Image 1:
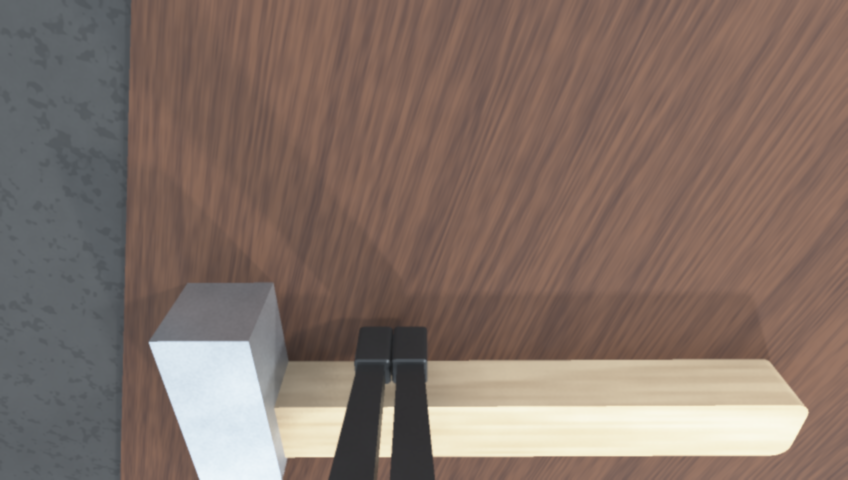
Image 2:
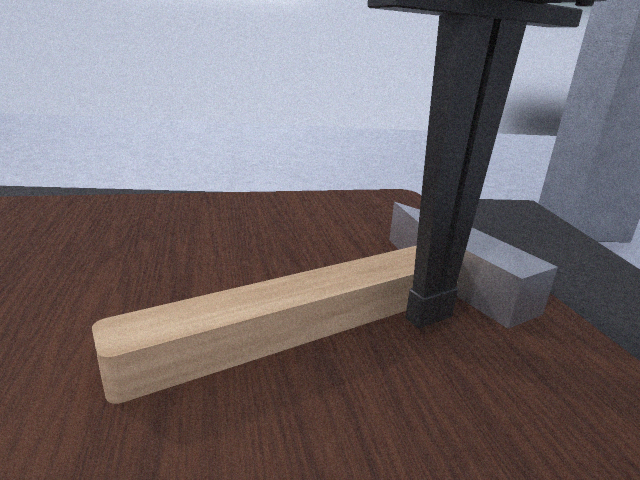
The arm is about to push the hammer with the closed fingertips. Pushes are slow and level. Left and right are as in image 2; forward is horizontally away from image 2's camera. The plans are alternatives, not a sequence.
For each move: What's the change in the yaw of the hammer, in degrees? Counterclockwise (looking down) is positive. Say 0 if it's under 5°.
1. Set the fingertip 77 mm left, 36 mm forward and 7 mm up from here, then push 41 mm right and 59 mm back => 29
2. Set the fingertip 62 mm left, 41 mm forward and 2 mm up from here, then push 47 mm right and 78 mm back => 44
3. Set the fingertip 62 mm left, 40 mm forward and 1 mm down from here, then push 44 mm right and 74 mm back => 42
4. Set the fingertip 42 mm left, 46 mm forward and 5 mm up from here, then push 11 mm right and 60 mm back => 29
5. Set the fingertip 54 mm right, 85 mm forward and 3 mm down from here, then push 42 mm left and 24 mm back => 30
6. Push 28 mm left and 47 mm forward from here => -41
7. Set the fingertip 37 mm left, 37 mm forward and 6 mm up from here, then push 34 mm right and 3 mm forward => 9
